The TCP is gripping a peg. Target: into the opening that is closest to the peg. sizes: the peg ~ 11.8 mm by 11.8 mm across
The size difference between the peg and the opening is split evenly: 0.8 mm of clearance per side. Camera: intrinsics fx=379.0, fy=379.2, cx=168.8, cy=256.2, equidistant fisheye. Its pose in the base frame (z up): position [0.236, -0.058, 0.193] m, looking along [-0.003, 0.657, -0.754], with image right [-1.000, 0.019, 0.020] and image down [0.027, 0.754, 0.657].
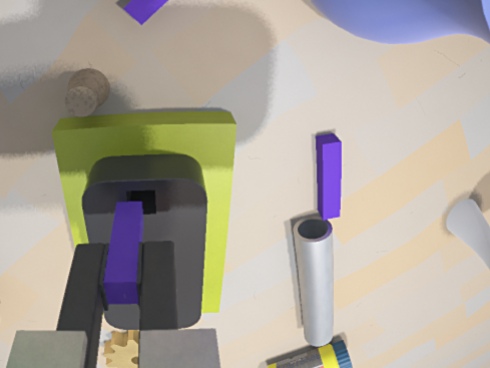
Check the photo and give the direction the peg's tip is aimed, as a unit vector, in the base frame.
[0.00, 0.00, -1.00]

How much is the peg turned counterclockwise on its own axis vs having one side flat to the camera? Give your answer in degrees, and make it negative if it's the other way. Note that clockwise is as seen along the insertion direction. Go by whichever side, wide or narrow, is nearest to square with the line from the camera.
10

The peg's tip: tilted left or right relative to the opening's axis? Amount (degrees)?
0 deg

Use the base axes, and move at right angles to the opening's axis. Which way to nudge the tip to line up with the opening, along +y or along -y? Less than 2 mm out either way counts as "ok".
-y

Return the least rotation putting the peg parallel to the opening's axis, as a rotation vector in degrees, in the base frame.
[0, 0, 0]

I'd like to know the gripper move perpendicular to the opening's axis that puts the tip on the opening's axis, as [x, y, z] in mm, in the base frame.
[-5.6, -5.0, 0.0]

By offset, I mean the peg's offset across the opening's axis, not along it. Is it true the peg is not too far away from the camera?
No

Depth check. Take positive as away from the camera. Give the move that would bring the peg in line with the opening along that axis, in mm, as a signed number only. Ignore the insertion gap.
-6

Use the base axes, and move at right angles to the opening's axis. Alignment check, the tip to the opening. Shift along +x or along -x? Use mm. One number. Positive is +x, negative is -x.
-6

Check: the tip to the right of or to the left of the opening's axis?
Left

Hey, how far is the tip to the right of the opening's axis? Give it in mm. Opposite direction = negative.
-5
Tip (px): (130, 212)
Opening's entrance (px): (141, 202)
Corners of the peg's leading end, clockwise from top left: (116, 202), (141, 201), (143, 221), (119, 222)
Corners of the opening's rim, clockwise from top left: (125, 190), (155, 189), (156, 214), (128, 215)
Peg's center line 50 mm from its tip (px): (122, 288)
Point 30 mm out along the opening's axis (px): (138, 243)

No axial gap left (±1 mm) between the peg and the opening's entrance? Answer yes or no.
Yes
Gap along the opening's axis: 0 mm
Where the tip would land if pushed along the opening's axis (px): (130, 212)
